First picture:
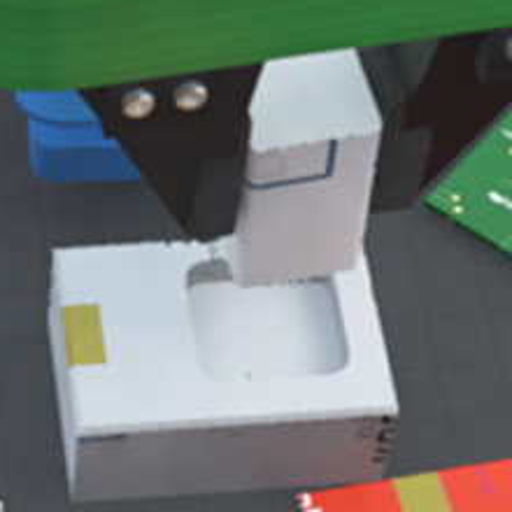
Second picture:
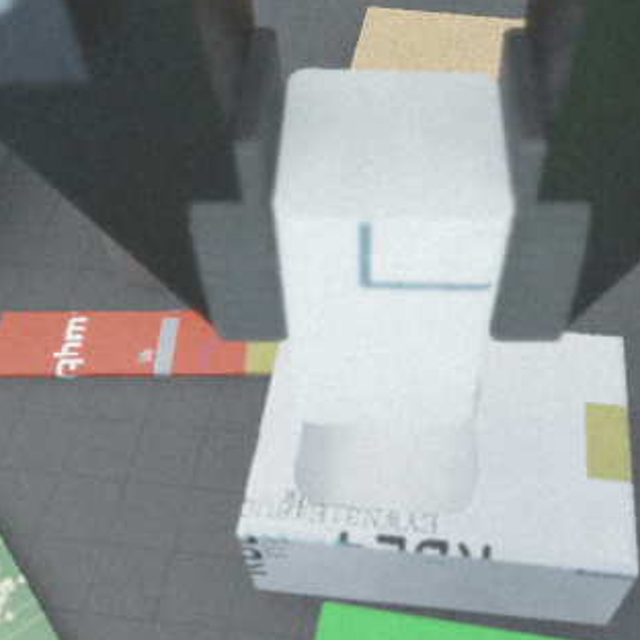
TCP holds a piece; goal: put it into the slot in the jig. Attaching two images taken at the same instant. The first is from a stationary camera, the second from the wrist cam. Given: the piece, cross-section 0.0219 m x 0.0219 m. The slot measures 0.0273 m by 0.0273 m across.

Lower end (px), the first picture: (282, 230)
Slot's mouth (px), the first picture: (266, 316)
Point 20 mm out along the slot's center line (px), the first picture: (279, 247)
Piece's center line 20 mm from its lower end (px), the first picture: (292, 155)
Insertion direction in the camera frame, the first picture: [0.00, 0.54, 0.84]
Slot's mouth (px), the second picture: (390, 428)
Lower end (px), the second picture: (384, 353)
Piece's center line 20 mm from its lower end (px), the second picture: (388, 250)
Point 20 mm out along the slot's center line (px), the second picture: (390, 352)
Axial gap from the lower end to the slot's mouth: 22.3 mm
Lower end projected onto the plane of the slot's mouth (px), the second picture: (385, 438)
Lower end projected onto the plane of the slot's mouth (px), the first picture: (268, 308)
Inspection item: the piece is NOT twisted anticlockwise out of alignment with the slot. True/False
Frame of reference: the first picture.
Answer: False
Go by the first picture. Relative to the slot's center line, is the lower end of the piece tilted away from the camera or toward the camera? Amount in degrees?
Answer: 1° away
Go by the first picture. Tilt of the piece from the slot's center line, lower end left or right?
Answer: Right
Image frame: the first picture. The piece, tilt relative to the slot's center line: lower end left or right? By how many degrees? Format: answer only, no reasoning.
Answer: 2° right
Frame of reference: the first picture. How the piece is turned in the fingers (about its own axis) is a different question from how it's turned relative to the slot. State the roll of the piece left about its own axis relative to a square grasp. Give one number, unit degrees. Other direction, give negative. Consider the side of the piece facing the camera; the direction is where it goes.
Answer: 0
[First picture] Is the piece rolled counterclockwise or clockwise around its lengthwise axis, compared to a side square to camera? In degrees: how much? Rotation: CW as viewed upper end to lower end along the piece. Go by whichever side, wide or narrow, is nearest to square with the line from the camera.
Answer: 20° counterclockwise
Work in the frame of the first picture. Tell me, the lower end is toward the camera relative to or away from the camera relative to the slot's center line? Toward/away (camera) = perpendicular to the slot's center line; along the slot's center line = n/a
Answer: Away
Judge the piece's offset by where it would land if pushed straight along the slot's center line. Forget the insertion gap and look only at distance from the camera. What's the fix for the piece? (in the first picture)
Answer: Move it toward the camera.
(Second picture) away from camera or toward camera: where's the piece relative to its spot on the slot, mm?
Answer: toward camera, 1.7 mm
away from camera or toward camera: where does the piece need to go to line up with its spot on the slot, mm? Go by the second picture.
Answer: away from camera, 1.7 mm
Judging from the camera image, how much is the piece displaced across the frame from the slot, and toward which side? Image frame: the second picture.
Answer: 0.9 mm toward the left
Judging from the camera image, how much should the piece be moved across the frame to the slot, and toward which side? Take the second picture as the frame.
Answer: 0.9 mm toward the right
